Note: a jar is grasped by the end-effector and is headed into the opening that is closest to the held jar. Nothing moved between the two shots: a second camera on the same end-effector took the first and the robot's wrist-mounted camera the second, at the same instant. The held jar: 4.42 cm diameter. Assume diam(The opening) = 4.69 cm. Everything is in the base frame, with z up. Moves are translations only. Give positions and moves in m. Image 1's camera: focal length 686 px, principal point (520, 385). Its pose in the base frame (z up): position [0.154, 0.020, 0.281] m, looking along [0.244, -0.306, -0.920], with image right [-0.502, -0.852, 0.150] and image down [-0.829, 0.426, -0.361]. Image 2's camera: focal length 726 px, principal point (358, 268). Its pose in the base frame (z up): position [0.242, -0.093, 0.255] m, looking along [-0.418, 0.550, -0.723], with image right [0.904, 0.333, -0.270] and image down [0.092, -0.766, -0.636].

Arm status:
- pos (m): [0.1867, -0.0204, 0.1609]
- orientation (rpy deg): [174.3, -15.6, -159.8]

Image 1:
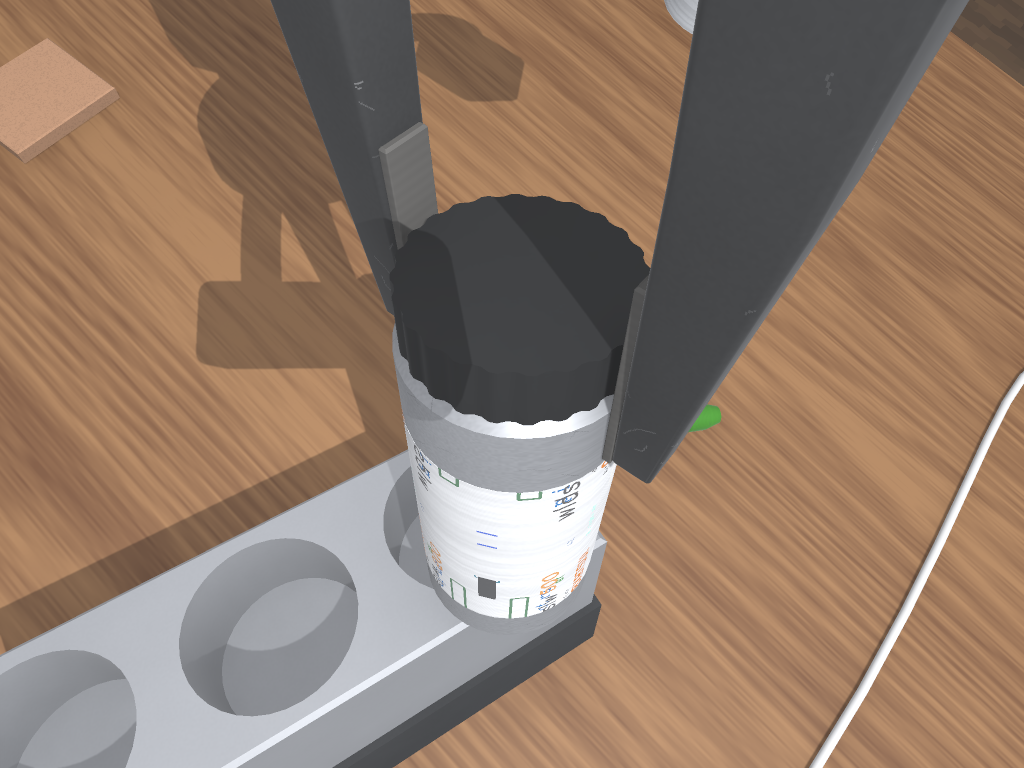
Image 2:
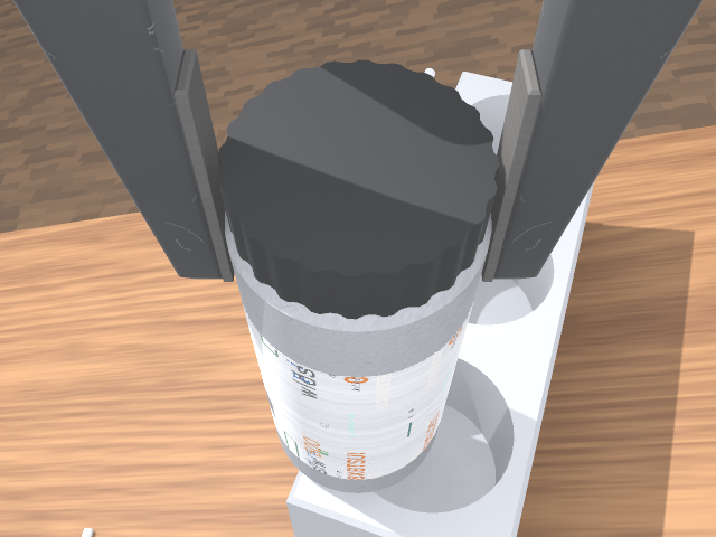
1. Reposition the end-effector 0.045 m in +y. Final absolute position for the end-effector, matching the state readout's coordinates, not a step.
[0.1867, 0.0246, 0.1609]
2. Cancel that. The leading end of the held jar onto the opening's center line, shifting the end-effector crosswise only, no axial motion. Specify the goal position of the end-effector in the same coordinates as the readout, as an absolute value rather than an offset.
[0.2050, -0.0167, 0.1554]
